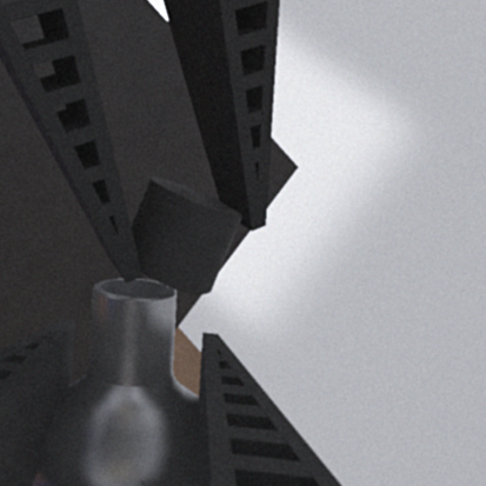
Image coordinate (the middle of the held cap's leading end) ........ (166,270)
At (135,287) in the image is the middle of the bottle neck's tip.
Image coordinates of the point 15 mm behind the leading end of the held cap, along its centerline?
(188,216)

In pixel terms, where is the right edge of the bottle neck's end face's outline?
(174,290)

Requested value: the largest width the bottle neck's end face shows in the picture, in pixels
80

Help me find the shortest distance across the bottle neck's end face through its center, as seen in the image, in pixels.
20

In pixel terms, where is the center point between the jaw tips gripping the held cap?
(186,241)

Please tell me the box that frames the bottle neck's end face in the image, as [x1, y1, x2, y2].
[95, 278, 174, 299]

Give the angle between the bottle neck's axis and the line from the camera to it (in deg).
76

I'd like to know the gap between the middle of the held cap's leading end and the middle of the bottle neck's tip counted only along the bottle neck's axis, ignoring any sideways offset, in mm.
4

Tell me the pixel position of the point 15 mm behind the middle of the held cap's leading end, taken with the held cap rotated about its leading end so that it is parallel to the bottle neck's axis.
(168,211)

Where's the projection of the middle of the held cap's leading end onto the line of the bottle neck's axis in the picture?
(135,270)

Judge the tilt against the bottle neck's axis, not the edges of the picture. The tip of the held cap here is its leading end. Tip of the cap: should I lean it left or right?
Right.

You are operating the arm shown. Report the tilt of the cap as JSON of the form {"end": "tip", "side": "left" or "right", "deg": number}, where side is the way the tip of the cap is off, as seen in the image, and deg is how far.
{"end": "tip", "side": "left", "deg": 19}

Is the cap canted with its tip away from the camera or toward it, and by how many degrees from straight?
Tip away from the camera, 4°

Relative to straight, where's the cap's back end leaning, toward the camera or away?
It's leaning toward the camera.
